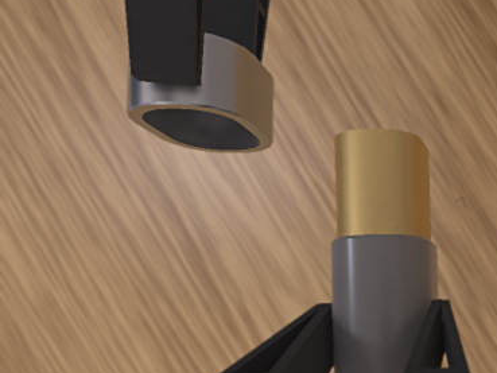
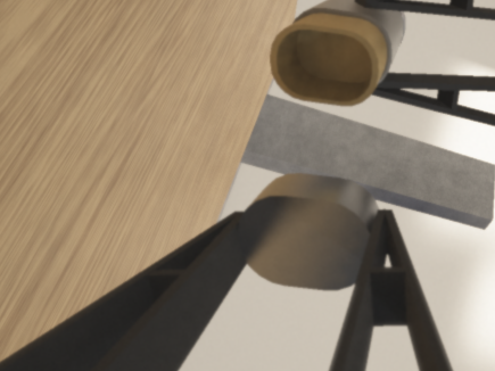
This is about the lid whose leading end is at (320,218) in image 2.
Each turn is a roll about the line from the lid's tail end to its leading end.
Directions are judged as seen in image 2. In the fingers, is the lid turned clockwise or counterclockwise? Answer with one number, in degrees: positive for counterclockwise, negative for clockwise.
-6.7
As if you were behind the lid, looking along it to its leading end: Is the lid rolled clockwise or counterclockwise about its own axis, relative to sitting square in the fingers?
Clockwise
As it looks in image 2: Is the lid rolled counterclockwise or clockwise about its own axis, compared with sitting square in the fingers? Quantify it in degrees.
Clockwise, 6.7°
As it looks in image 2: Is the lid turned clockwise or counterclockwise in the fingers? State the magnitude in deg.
Clockwise, 6.7°
